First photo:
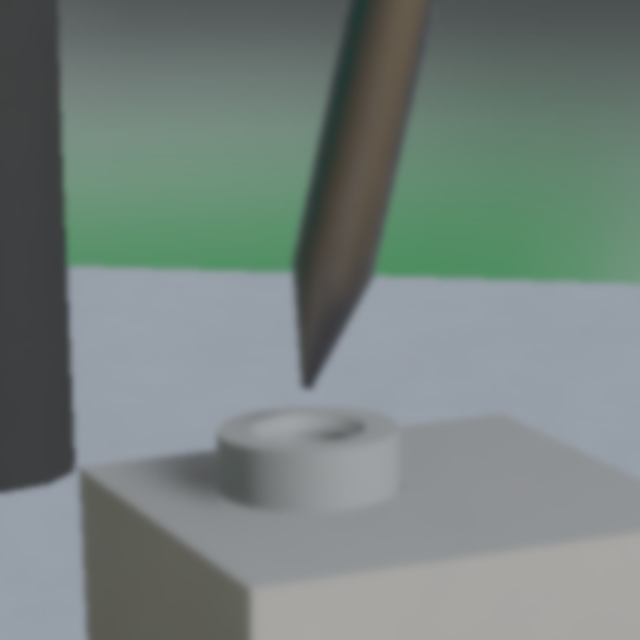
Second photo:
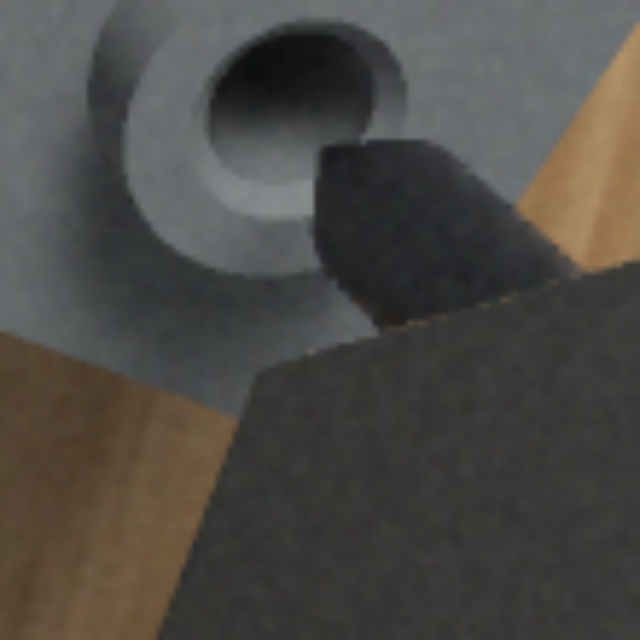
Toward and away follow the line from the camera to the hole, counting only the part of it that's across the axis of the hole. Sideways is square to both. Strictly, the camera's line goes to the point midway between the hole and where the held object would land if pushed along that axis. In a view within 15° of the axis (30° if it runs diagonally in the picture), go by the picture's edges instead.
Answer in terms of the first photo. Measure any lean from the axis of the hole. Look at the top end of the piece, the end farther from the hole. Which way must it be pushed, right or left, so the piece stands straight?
Left
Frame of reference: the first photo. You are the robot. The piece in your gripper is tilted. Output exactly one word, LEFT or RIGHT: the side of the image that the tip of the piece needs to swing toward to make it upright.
RIGHT
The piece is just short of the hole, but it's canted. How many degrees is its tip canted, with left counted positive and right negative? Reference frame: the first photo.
+13°
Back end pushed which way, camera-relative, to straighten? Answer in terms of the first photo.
Away from the camera.
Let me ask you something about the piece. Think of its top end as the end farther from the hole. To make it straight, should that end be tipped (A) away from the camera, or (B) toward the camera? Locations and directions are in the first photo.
A
